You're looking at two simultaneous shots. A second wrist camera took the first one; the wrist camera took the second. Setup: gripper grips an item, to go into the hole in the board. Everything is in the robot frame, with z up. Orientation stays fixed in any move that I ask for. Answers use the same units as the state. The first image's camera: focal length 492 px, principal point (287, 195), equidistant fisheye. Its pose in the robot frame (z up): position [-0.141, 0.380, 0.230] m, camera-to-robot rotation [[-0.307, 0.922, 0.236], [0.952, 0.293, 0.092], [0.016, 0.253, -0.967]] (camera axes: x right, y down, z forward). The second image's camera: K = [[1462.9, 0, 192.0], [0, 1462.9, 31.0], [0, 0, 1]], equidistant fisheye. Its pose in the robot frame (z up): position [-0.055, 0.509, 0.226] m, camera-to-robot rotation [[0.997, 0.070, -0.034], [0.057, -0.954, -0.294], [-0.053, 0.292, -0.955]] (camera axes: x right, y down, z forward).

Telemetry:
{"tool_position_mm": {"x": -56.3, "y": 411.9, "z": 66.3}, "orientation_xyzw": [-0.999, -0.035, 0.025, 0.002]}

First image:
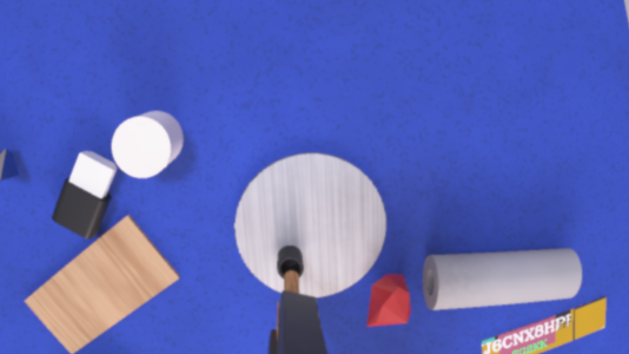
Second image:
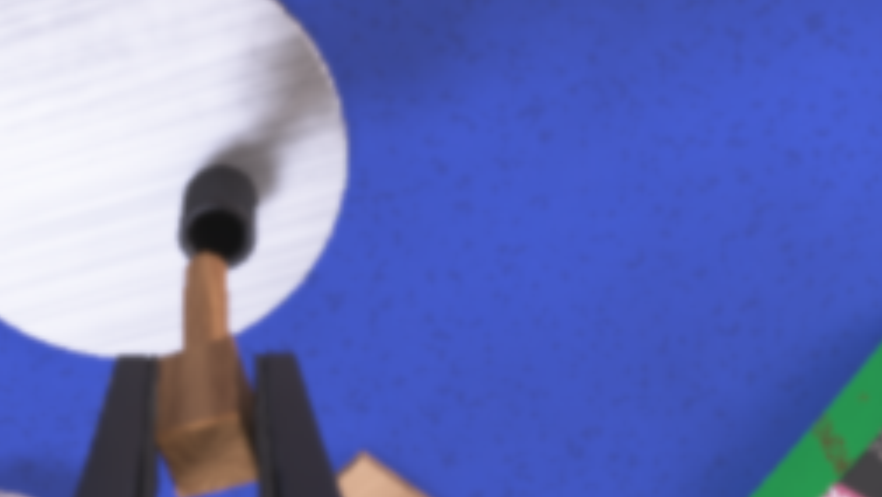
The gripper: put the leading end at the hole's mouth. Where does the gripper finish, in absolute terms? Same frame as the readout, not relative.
{"x": -55.1, "y": 412.1, "z": 53.7}
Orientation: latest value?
[-0.999, -0.035, 0.025, 0.002]
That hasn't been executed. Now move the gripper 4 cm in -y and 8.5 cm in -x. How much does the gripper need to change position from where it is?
{"x": -85.0, "y": -40.0, "z": 0.0}
